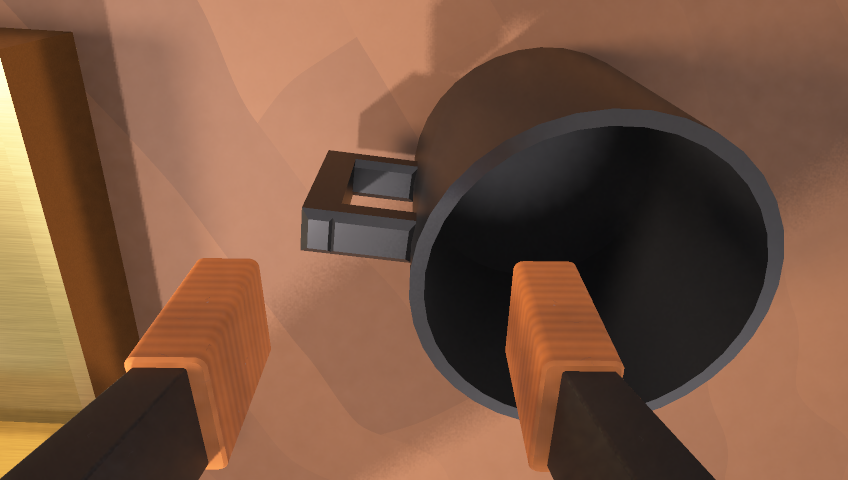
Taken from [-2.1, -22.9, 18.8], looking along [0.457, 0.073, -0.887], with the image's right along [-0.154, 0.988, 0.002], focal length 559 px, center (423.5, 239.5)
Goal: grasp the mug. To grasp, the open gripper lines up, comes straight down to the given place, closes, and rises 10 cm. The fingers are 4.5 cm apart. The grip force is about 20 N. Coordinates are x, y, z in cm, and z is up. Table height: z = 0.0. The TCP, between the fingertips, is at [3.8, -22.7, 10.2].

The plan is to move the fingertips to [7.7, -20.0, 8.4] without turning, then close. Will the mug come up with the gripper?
No.

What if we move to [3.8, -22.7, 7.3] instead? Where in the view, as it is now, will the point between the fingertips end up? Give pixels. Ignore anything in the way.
[394, 238]

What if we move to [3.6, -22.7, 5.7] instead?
[398, 199]

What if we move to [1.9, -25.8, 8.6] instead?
[239, 159]
